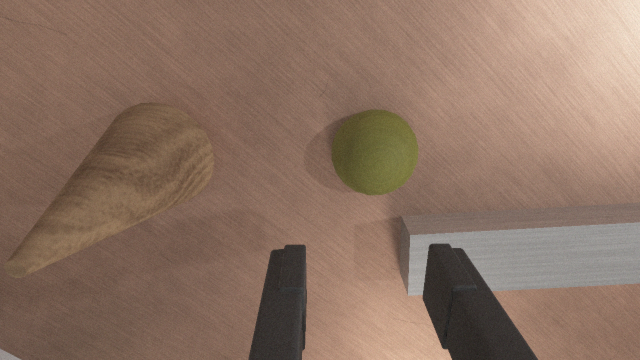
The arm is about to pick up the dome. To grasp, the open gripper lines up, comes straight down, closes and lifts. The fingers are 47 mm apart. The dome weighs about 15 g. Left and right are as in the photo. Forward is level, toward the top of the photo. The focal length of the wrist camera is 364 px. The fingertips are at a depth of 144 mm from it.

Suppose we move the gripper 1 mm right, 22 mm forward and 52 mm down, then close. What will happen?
A finger hits the dome on the way in.

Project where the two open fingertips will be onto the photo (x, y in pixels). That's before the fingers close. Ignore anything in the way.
(310, 174) and (403, 173)

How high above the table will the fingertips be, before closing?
14 mm

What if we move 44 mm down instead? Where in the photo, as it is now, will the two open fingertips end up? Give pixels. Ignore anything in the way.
(308, 220) and (401, 220)

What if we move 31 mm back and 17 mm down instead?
(307, 305) and (407, 304)

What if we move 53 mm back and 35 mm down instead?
(309, 315) and (396, 315)

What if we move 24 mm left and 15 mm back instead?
(248, 304) and (363, 303)

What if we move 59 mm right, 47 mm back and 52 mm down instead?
(412, 286) and (493, 285)

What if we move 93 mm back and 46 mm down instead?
(310, 355) and (387, 354)

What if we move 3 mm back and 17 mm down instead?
(307, 253) and (413, 253)
